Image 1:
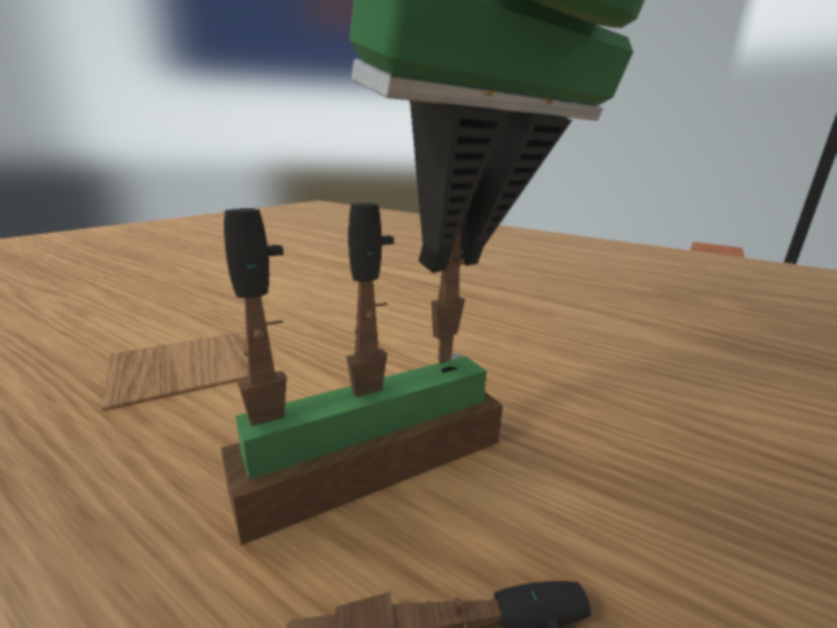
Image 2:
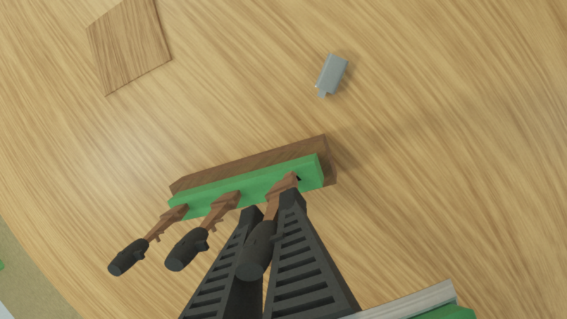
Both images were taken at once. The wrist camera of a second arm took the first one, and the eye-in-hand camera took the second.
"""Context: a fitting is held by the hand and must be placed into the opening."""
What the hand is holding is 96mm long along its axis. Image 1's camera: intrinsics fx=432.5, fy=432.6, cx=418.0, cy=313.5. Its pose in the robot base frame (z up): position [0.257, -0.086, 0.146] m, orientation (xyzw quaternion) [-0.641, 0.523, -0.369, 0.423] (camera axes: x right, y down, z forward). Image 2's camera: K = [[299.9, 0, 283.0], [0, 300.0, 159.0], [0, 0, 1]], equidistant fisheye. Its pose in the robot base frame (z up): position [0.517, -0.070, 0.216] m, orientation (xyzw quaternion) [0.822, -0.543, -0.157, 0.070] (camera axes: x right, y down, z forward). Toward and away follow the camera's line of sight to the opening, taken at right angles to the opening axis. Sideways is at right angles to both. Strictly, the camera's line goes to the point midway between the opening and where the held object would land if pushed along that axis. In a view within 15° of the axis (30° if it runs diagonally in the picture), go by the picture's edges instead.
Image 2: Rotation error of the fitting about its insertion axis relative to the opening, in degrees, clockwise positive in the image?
-10
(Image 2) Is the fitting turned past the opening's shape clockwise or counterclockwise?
counterclockwise
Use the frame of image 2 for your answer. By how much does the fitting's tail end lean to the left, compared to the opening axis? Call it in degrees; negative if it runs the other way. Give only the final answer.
-1
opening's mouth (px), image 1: (448, 369)
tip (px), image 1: (443, 361)
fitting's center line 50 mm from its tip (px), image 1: (451, 265)
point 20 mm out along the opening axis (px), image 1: (450, 332)
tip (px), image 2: (290, 173)
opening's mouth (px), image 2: (293, 179)
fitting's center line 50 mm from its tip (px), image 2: (275, 210)
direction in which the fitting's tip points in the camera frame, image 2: [0.16, -0.30, 0.94]
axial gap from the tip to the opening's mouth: 2.0 mm
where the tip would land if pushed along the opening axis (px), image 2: (290, 172)
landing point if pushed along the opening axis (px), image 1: (443, 365)
